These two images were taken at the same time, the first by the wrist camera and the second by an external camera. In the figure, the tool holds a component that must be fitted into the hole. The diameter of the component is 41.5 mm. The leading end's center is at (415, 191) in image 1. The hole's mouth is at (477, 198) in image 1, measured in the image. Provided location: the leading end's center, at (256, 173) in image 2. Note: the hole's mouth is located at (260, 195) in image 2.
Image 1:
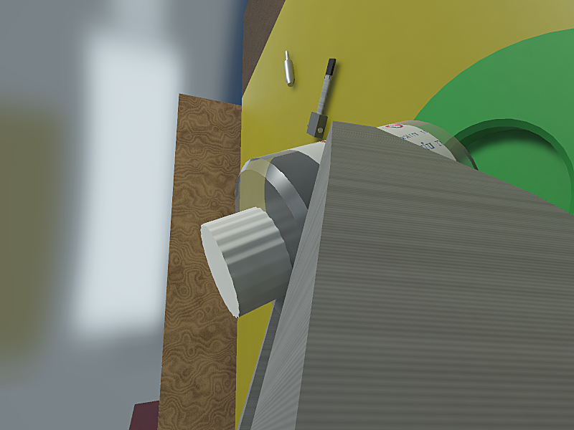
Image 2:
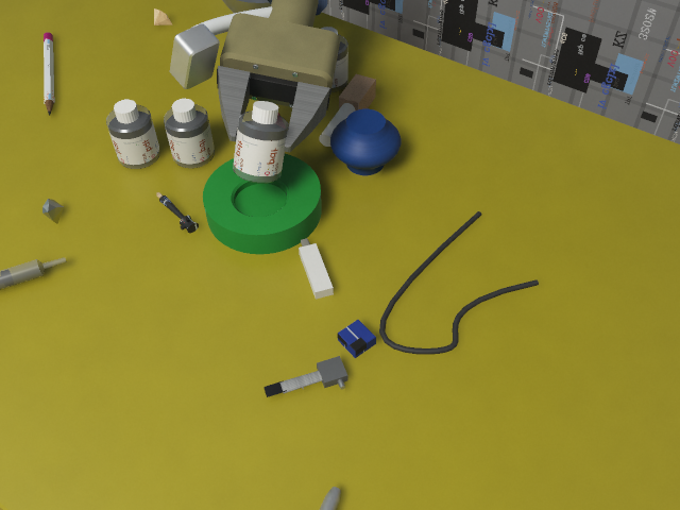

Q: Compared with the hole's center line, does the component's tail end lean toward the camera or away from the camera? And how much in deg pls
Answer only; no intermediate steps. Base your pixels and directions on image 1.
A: toward, 8°
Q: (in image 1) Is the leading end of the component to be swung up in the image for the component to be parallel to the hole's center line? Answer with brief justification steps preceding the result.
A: Leading end at (415, 191)
50 mm back along its center line: (267, 251)
If it were straight, that would be at (252, 172)
The difference has a component of 73.8 px down in the image
At about 4.29 px/mm, that's 73.8 / 4.29 = 17.2 mm
Its tail end leans asin(17.2 / 50) = 20° that way, so its leading end points up in the image
Answer: no
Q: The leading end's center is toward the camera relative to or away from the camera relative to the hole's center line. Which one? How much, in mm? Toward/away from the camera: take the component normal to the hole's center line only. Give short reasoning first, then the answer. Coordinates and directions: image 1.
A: Image 1: leading end at (415, 191), hole at (477, 198)
Image 2: leading end at (256, 173), hole at (260, 195)
Let g be the gap along the axis, d the offset away from image 1's camera, and s the offset downward in image 1
s ≈ -0.1 mm
In image 1 it looks 15.9 mm out along the axis: 0.59 g + 0.81 d = 15.9
In image 2 it looks 19.6 mm out along the axis: 0.71 g - 0.63 d + 0.32 s = 19.6
Solving: g = 27.4 mm, d = -0.3 mm
Answer: toward, 0.3 mm
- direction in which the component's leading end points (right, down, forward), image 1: [0.85, -0.31, 0.43]
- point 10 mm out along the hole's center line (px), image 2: (259, 187)
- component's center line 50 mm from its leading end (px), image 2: (264, 119)
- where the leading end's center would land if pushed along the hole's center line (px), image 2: (259, 195)
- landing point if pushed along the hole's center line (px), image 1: (478, 198)
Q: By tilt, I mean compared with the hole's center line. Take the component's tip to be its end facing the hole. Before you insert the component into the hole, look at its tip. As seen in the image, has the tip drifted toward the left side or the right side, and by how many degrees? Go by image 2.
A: The left side, 14 degrees
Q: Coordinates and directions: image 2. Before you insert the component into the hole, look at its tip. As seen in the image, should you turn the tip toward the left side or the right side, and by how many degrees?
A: The right side, 14 degrees
